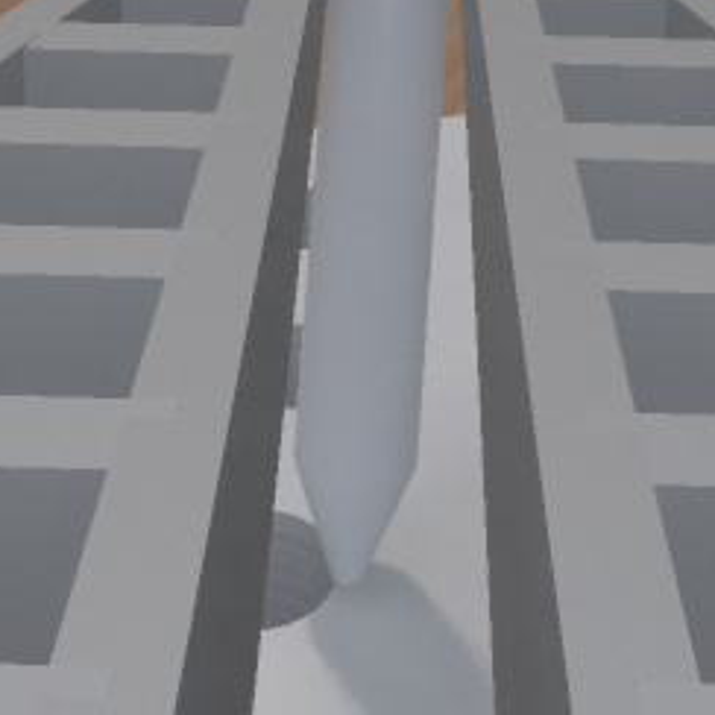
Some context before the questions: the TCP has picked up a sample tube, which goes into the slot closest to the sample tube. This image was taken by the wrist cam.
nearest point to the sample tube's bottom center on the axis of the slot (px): (256, 561)
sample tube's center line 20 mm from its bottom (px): (365, 319)
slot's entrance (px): (256, 567)
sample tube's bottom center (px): (346, 577)
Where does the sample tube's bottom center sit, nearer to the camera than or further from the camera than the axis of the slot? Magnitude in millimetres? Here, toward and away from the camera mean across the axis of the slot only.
nearer, 1.9 mm
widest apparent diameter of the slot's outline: 164 px
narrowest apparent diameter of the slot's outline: 120 px
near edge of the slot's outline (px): (252, 630)
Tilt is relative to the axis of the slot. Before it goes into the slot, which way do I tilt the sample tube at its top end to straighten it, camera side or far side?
Camera side
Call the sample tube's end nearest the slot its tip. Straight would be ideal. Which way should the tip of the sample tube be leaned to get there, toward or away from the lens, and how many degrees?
Away from the lens, 19°
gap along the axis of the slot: 0.6 mm
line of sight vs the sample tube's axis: 69°
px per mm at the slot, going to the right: 12.3
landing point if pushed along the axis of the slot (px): (346, 583)
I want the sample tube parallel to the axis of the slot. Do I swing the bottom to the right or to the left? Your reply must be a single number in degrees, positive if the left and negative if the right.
-4
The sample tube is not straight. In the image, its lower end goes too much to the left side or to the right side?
left
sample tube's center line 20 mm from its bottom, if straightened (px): (351, 356)
